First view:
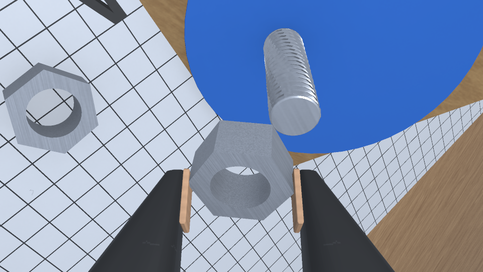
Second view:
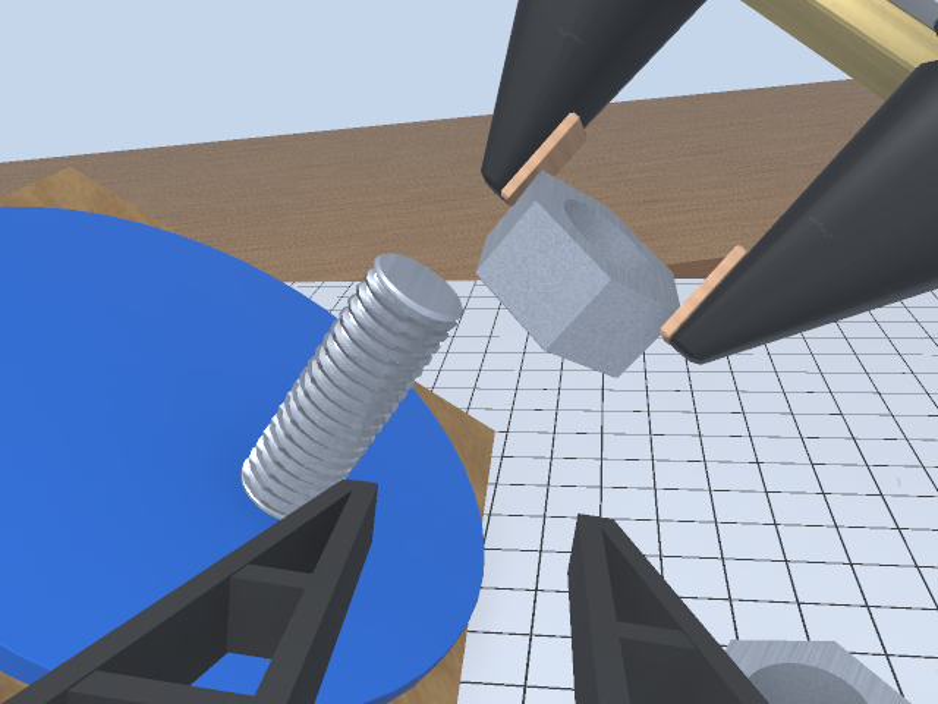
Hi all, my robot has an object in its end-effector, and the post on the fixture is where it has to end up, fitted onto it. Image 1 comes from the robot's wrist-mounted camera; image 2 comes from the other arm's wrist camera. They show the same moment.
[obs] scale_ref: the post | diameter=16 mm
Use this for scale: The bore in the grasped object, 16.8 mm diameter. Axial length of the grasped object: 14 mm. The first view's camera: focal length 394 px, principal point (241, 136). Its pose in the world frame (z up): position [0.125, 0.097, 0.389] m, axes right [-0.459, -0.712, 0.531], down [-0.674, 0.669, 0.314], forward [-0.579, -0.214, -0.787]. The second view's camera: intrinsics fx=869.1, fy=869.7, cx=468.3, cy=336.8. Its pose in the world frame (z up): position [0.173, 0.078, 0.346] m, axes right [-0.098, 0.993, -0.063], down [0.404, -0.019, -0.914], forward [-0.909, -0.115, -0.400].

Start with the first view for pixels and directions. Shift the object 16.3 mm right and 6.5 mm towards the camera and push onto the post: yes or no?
No. Swing the object's back end 5° right, pivoting on its leading end. Then make that move, and push it straight on.
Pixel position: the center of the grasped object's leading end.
(244, 155)
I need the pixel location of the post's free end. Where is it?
(295, 117)
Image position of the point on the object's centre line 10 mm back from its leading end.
(241, 179)
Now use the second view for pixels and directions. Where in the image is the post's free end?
(421, 283)
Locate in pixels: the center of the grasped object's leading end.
(548, 306)
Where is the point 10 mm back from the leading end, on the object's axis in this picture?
(592, 257)
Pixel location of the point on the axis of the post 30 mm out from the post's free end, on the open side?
(536, 114)
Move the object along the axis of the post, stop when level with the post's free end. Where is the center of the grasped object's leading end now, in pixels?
(518, 345)
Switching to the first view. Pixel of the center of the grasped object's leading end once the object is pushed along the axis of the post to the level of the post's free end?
(243, 137)
